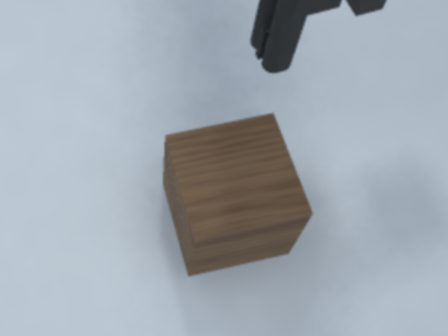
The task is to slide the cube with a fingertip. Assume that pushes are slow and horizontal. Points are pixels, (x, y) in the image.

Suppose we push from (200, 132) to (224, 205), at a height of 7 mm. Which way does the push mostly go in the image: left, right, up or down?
down

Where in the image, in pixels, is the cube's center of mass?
(229, 197)

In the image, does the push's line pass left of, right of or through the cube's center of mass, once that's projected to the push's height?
Through it

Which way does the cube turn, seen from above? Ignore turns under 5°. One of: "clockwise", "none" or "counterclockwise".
none
